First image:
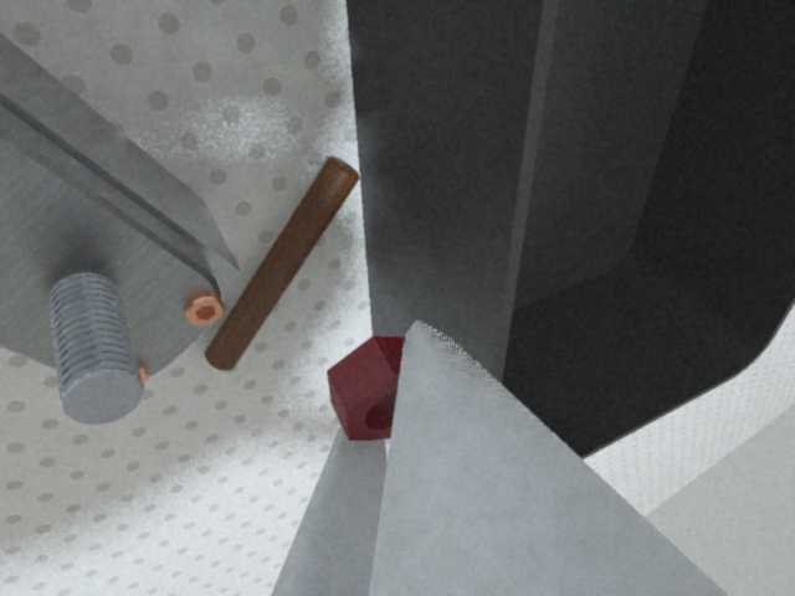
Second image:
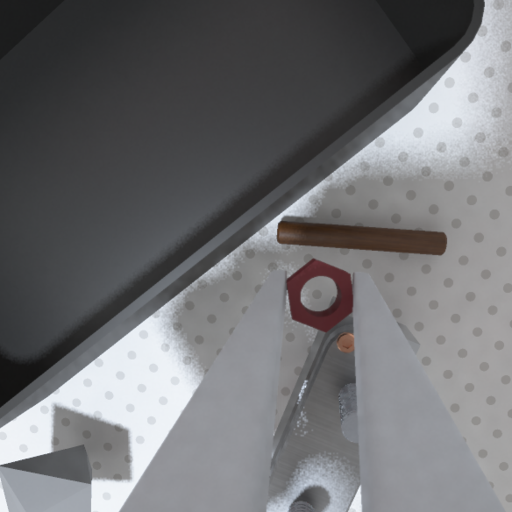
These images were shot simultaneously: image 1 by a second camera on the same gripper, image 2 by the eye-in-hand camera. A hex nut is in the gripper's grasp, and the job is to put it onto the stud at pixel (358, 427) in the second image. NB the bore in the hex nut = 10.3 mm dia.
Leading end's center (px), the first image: (373, 369)
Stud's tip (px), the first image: (104, 399)
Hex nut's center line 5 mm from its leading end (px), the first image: (385, 392)
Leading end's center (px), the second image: (317, 292)
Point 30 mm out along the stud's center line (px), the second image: (369, 488)
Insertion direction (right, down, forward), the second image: [0.05, -0.15, 0.99]
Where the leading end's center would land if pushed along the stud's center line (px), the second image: (317, 291)
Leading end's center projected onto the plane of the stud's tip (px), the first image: (370, 365)

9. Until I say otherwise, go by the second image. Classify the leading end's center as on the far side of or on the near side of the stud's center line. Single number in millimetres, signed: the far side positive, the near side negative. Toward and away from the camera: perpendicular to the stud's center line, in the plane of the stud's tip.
-39.7

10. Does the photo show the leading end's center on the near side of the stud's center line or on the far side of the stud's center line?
Near side

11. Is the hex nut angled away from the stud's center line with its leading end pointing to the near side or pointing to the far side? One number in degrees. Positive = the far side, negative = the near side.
0.8

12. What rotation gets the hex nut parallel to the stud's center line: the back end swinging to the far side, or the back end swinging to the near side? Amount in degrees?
Far side, 0.8°

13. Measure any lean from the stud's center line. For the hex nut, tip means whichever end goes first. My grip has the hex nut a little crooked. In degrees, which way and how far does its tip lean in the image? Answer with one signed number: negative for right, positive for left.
6.0°

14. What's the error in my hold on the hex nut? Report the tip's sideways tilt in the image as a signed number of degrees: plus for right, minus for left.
-6.0°

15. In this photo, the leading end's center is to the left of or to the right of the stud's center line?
Left

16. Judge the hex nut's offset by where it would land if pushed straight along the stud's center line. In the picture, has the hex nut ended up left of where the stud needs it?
Yes

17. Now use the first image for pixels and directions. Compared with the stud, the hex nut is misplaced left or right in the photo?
Right

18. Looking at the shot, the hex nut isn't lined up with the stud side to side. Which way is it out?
Right
